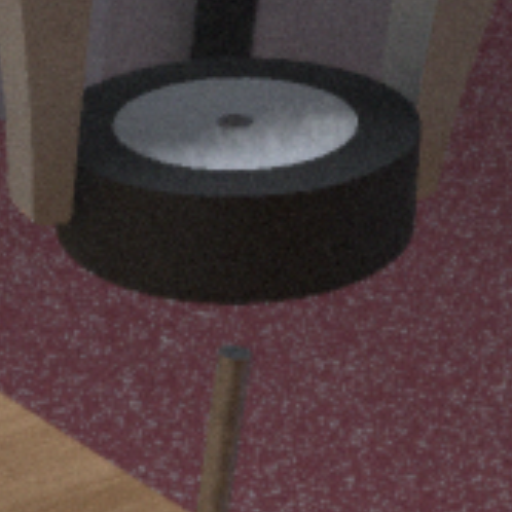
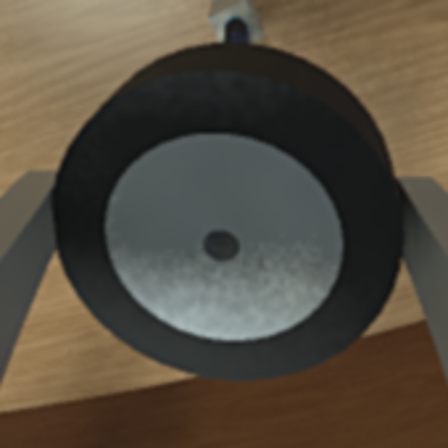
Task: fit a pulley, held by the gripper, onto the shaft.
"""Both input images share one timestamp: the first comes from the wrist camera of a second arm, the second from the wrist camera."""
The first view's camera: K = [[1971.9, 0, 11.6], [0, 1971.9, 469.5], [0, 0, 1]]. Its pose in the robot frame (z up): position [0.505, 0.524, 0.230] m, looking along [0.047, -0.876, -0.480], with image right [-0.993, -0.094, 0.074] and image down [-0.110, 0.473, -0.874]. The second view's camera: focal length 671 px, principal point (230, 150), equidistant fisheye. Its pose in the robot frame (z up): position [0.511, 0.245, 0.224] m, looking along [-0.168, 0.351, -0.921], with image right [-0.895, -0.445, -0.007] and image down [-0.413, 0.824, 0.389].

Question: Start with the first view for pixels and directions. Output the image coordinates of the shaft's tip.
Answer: (235, 352)

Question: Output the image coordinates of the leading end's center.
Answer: (233, 226)

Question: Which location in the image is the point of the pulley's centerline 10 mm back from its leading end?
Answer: (234, 154)

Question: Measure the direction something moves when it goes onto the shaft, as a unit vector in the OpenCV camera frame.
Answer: [-0.07, 0.87, 0.48]

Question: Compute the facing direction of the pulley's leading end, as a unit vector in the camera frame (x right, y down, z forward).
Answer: [0.05, 0.85, 0.53]

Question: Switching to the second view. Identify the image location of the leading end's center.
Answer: (236, 194)

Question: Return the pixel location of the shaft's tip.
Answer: (236, 178)

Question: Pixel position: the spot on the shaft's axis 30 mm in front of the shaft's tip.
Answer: (236, 278)

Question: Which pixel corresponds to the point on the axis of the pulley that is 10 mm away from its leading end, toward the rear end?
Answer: (226, 229)

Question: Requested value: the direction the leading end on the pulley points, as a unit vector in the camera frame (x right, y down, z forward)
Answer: [0.14, -0.39, 0.91]

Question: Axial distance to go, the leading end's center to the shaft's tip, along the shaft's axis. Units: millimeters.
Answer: 15.7 mm

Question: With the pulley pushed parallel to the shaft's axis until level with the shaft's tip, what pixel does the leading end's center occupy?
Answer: (236, 152)

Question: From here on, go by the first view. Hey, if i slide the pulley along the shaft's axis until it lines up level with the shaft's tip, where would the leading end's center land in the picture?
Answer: (218, 337)

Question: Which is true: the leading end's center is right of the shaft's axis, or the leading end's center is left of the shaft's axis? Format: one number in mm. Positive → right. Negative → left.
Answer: -2.5

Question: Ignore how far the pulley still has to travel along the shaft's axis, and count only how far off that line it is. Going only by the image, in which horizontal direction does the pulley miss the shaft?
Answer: Leftward

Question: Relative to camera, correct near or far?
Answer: Near

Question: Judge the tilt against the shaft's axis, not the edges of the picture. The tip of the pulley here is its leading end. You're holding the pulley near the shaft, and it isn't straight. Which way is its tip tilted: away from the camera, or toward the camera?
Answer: away

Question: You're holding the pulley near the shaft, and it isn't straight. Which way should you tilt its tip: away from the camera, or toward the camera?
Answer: toward

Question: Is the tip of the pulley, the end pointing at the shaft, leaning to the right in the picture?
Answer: Yes

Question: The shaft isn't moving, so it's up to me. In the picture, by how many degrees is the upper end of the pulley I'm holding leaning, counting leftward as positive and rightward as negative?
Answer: 7°
